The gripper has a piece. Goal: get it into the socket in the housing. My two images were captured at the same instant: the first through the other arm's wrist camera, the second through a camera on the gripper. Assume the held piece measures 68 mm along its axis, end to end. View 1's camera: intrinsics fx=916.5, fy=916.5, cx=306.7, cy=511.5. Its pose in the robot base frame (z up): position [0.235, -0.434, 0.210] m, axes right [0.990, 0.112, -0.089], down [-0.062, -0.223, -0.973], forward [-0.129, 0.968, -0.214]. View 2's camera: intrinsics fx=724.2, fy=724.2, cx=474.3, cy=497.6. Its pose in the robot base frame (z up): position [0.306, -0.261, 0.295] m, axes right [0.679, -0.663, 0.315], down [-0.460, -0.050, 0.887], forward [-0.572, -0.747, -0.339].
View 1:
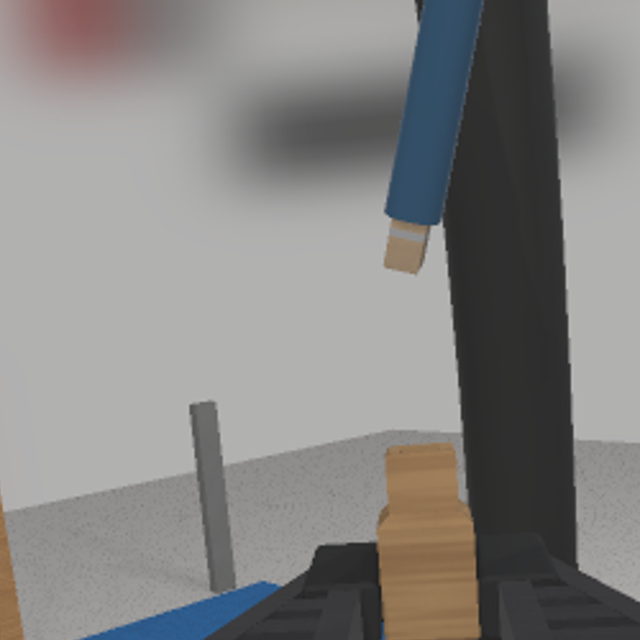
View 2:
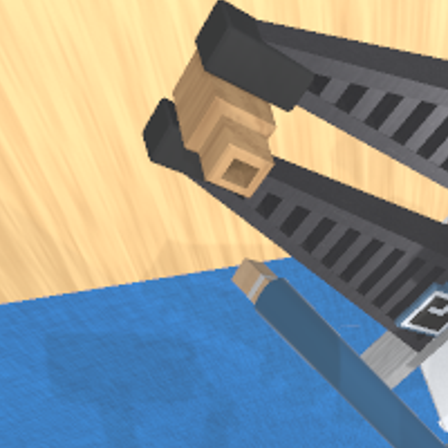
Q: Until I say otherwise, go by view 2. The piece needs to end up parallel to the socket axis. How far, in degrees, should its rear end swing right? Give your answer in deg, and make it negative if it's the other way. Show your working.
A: Leading end at (246, 270)
30 mm back along its center line: (375, 401)
If it were straight, that would be at (287, 435)
The difference has a component of 94.7 px right
At about 7.0 px/mm, that's 94.7 / 7.0 = 13.5 mm
Its rear end leans asin(13.5 / 30) = 27° that way, so its leading end points left
Final answer: -27
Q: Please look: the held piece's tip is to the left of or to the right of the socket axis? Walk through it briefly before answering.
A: Leading end at (246, 270), socket at (240, 173)
Gap along the axis ≈ 21.8 mm
Pushed straight in, it lands at (221, 168)
Its miss has a component of 17.3 px left
Scale that way ≈ 6.15 px/mm
Offset = 17.3 / 6.15 = 2.8 mm
Final answer: left
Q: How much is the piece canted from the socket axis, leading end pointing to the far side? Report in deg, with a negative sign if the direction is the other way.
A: -3
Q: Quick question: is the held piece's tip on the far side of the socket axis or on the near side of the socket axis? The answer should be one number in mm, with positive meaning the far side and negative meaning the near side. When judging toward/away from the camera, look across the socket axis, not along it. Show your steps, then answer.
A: View 2: leading end at (246, 270), socket at (240, 173)
View 1: leading end at (403, 265), socket at (419, 448)
Let g be the gap along the axis, d the offset away from view 2's camera, and s the offset to the right in view 2
s ≈ -2.8 mm
In view 2 it looks 13.4 mm out along the axis: 0.67 g + 0.74 d + 0.01 s = 13.4
In view 1 it looks 22.0 mm out along the axis: 0.99 g - 0.09 d - 0.11 s = 22.0
Solving: g = 21.8 mm, d = -1.6 mm
Final answer: -1.6
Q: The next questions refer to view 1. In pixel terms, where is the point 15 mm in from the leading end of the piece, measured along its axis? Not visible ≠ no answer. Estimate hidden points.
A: (428, 135)
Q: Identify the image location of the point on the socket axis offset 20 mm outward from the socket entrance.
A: (408, 279)
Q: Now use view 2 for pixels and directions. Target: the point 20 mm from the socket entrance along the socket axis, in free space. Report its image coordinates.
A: (264, 265)
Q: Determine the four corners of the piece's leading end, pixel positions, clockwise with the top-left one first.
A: (244, 257), (262, 261), (248, 283), (230, 279)
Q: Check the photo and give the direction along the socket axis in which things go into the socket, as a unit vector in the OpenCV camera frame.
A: [-0.30, -0.89, 0.35]
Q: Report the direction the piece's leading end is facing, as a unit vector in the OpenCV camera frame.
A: [-0.69, -0.70, 0.17]
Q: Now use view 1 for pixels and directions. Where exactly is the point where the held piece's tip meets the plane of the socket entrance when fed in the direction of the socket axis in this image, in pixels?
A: (415, 445)
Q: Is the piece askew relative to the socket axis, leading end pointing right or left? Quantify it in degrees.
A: 14° left
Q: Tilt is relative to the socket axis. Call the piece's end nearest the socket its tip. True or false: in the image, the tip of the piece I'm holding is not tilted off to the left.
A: False
